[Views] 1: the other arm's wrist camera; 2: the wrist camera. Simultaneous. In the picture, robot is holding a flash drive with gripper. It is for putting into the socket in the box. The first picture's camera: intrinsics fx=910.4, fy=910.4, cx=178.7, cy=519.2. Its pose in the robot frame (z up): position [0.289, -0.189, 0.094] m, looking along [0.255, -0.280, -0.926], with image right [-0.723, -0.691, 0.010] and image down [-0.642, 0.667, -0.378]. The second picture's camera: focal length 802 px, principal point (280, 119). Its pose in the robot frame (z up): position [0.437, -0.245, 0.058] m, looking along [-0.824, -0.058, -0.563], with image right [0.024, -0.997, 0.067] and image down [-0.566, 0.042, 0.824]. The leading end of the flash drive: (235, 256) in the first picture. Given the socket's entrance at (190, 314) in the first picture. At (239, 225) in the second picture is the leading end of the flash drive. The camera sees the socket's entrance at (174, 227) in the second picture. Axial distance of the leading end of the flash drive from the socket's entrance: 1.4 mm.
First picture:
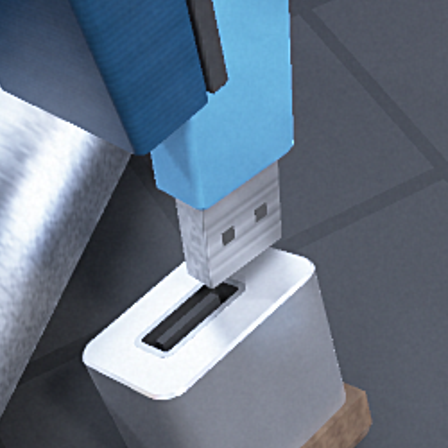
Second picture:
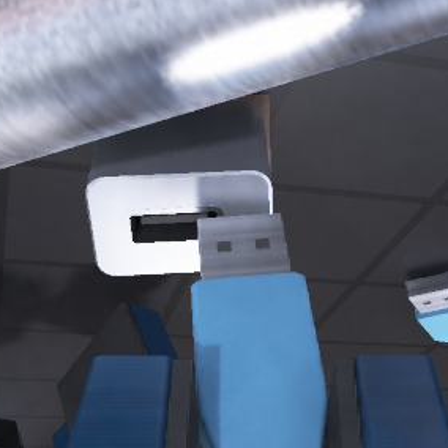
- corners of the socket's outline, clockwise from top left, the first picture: (139, 341), (211, 278), (240, 288), (166, 353)
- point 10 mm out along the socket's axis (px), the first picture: (162, 243)
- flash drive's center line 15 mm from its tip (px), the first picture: (223, 143)
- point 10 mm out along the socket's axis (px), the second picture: (171, 272)
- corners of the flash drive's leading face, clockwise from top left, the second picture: (197, 217), (281, 211), (279, 232), (197, 238)
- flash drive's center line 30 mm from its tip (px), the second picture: (263, 417)
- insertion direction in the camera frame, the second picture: [-0.07, -0.49, 0.87]
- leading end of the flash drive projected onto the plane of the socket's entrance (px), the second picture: (239, 219)
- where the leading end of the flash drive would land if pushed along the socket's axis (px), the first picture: (238, 266)
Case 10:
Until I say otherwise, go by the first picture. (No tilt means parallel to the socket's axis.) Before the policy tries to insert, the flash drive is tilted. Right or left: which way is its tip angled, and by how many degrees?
Left, 9 degrees
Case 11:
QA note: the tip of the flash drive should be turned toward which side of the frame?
Right
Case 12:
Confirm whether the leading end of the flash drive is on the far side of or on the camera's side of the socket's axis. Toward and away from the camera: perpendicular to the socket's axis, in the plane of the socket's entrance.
far side
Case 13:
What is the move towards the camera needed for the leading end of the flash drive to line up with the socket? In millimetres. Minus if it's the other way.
6.0
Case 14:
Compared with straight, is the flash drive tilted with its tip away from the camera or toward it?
It's tilted with its tip away from the camera.
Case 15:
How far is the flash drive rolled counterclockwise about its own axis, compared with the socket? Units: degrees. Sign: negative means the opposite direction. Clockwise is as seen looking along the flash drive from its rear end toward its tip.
-2
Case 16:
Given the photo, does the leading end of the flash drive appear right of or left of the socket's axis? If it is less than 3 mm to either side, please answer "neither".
right
